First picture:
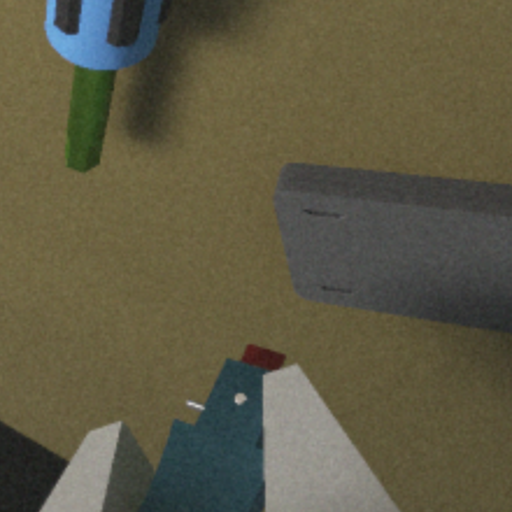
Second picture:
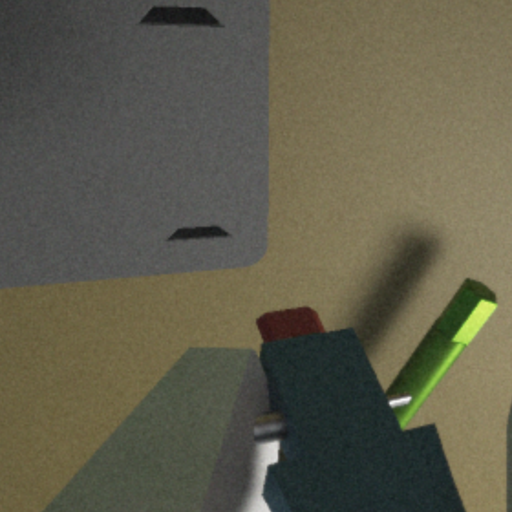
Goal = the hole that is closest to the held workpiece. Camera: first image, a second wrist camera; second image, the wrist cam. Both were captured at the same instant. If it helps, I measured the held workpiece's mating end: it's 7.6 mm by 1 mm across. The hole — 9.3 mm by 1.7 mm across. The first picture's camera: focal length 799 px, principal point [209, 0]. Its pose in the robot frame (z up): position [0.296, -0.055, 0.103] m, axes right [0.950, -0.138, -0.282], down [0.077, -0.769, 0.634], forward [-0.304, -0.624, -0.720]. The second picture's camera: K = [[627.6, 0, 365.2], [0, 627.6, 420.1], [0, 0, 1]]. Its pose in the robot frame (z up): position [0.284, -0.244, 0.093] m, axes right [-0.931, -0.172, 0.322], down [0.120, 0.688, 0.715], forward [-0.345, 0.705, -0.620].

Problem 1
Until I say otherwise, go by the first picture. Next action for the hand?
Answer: Tilt the held workpiece's tail end 8 deg right and 11 deg to the far side, pivoting on its tip. Shift the held workpiece 4.8 mm right and 6.7 mm to the near side. Then push it straight in.
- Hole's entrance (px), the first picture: [324, 215]
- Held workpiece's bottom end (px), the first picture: [267, 350]
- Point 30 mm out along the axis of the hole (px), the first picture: [294, 355]
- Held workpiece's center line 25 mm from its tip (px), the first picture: [214, 475]
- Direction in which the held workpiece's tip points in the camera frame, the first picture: [0.40, -0.45, 0.80]
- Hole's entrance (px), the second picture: [198, 232]
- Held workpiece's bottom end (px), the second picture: [286, 311]
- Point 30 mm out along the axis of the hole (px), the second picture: [238, 367]
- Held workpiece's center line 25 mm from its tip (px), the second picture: [366, 499]
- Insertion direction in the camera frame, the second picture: [-0.32, -0.72, 0.62]
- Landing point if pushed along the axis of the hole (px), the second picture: [240, 196]
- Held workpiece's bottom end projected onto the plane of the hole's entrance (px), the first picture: [297, 226]
